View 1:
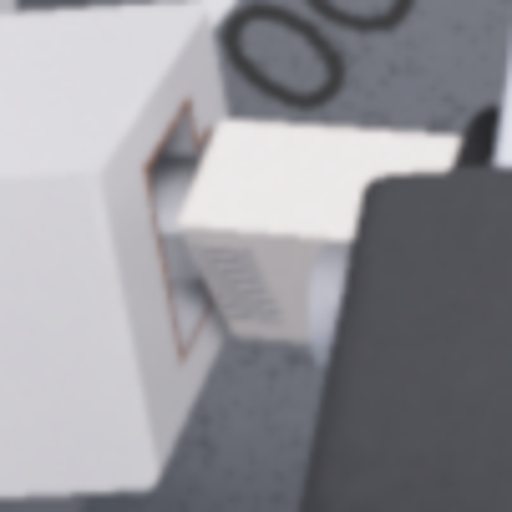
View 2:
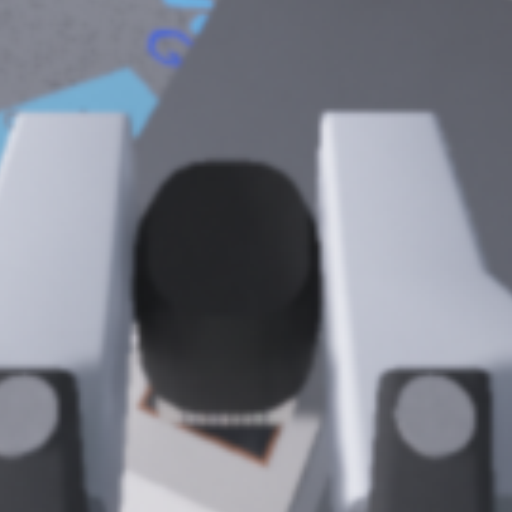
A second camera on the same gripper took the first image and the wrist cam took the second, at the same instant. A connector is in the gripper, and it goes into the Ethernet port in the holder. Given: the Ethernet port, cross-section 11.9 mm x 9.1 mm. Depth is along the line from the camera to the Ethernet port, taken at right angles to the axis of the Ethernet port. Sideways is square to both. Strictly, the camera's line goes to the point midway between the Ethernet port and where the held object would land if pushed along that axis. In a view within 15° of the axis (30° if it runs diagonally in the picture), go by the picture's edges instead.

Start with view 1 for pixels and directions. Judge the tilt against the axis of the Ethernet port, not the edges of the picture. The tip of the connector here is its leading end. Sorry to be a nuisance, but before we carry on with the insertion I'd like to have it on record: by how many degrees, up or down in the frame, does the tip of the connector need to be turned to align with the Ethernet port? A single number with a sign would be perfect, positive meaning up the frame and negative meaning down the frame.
-8°

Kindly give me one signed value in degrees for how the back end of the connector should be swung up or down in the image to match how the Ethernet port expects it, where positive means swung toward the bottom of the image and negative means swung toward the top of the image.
-8°

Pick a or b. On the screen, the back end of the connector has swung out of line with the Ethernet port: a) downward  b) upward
a

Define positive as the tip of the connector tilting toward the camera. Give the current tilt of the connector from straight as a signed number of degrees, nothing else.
-4

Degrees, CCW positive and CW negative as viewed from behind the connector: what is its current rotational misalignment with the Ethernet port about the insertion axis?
24°

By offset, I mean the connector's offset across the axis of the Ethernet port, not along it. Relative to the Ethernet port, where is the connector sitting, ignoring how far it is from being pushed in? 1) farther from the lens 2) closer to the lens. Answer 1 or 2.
1
